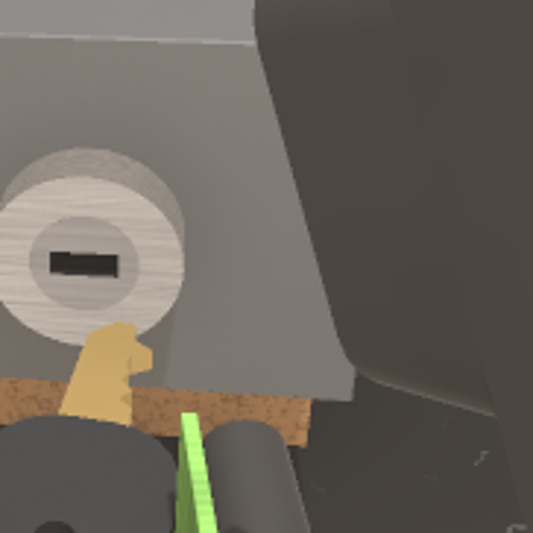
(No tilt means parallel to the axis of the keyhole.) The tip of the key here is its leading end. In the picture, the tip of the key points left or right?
right
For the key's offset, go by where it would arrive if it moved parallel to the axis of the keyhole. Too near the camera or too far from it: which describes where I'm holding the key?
Too far from it.
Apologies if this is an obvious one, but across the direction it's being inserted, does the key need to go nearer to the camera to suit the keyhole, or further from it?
nearer
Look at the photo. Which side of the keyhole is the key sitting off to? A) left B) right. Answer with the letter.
B
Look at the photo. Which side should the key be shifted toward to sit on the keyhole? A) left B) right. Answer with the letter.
A
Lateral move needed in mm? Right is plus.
-6.3 mm
